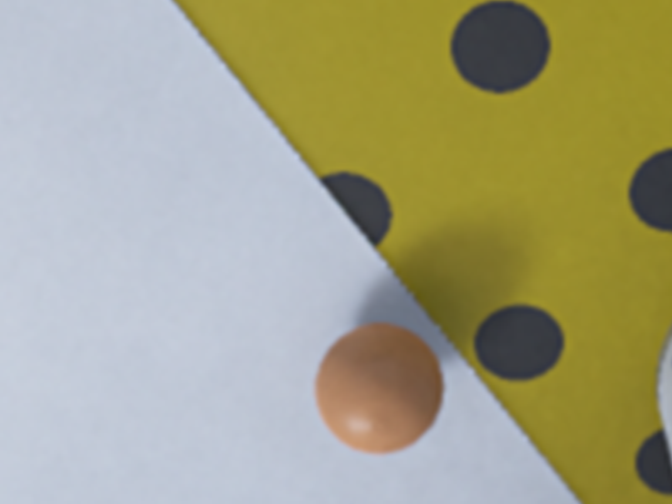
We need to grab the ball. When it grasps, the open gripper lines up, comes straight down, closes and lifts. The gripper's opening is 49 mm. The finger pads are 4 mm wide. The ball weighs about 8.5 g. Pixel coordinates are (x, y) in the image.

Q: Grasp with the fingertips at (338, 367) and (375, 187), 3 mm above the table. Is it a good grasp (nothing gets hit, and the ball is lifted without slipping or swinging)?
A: No
